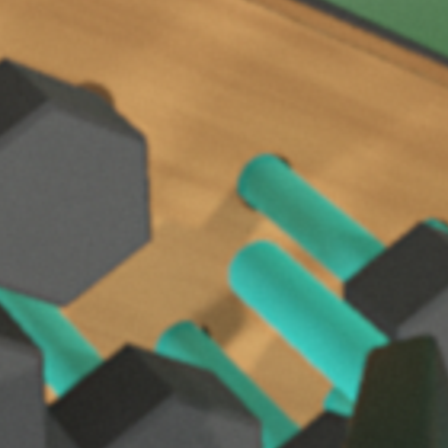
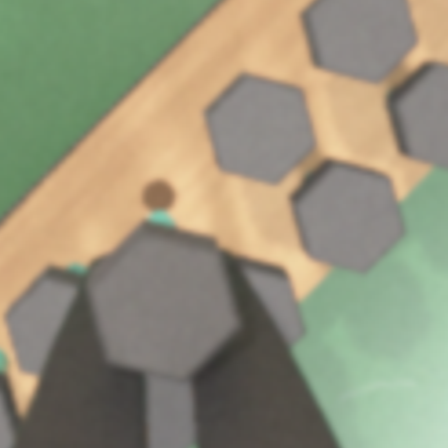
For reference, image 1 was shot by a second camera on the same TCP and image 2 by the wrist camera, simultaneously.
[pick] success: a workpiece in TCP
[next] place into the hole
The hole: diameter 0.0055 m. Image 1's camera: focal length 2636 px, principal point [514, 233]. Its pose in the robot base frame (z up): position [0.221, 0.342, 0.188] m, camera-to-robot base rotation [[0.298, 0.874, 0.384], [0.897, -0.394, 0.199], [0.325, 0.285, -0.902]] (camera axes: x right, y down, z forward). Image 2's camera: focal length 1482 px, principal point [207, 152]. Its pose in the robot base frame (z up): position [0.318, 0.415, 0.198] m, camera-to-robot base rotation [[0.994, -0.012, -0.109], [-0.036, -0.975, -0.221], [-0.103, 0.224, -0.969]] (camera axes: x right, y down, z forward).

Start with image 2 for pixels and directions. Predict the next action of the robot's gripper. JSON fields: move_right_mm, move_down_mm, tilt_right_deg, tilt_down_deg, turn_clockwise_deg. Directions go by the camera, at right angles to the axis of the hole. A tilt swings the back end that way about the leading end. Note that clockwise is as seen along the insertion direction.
{"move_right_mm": 0.0, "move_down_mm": -0.2, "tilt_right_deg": 0, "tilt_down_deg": 0, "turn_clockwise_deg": 0}
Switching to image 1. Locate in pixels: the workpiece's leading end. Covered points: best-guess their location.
[255, 267]
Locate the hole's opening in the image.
[85, 112]
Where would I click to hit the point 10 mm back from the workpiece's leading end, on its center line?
[313, 319]
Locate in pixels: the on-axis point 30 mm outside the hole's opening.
[228, 240]
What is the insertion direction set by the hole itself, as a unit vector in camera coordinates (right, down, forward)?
[-0.48, -0.35, 0.80]
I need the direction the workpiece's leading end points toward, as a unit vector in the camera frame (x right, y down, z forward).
[-0.48, -0.35, 0.80]
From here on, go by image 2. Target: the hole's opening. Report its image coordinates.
[158, 196]
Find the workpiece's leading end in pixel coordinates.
[160, 228]
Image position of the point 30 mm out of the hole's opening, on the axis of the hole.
[160, 221]
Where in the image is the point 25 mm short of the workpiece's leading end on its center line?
[161, 257]
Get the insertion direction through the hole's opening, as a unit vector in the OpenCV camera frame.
[-0.04, -0.08, 1.00]
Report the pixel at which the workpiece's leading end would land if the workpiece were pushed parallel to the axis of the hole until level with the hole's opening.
[159, 197]
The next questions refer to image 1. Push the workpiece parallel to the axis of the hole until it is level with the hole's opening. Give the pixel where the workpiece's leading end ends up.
[83, 113]
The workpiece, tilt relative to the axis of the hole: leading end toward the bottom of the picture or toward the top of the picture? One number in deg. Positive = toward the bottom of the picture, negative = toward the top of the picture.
0
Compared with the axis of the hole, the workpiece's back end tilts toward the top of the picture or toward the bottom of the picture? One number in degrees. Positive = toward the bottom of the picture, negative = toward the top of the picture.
0
